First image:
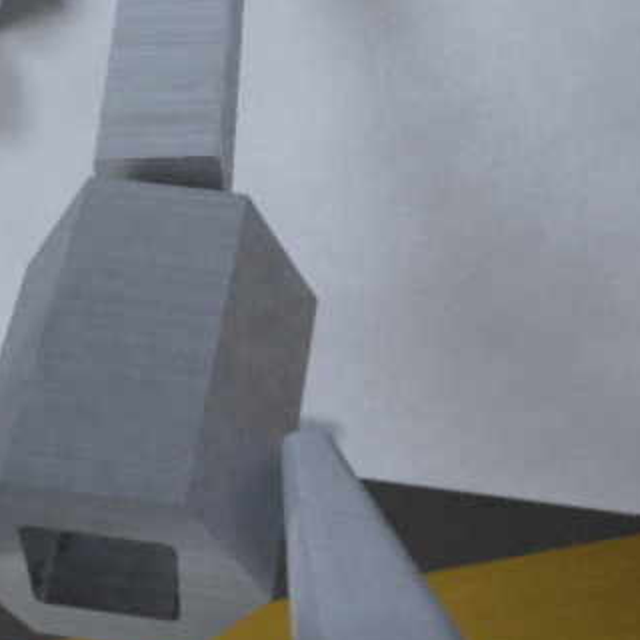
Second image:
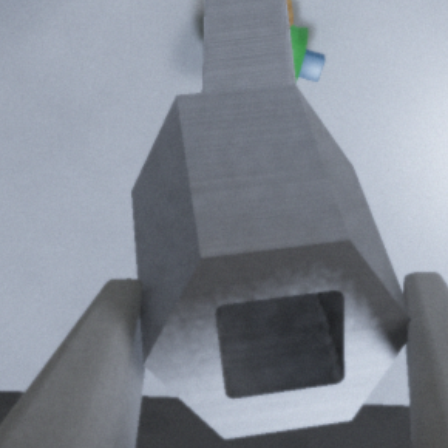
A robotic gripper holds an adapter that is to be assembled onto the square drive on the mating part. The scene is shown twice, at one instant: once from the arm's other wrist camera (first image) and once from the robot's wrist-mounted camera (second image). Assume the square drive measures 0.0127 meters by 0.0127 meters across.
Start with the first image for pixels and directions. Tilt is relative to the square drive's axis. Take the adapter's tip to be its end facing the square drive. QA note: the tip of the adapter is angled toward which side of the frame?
Right
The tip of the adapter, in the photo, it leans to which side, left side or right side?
right
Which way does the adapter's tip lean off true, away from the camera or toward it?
Toward
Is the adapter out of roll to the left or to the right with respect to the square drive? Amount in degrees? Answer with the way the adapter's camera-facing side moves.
Right, 4.7°
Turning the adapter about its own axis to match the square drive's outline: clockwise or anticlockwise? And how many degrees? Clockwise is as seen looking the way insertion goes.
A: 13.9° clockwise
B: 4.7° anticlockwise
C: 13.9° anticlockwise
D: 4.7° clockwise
B
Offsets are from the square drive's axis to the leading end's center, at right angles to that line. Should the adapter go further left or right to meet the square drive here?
left
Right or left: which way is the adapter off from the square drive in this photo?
It's off to the right.
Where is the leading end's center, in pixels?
[172, 279]
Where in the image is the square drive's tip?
[162, 206]
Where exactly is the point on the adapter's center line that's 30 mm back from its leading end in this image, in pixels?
[111, 537]
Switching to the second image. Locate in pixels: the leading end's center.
[243, 177]
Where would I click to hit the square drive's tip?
[255, 139]
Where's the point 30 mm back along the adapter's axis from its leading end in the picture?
[277, 323]
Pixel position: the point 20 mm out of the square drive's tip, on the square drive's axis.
[258, 225]
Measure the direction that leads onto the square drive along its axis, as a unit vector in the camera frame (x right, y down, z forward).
[-0.10, -0.68, 0.73]
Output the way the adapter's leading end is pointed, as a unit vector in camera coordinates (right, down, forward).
[-0.20, -0.65, 0.73]
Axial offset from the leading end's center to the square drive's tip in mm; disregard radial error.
9.7 mm
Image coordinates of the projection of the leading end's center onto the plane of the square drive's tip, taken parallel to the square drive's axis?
[242, 138]
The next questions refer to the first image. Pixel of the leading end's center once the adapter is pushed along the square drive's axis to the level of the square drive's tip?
[178, 209]
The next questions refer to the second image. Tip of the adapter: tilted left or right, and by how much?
Left by 6.0°
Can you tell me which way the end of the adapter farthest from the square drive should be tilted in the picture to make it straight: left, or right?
Left
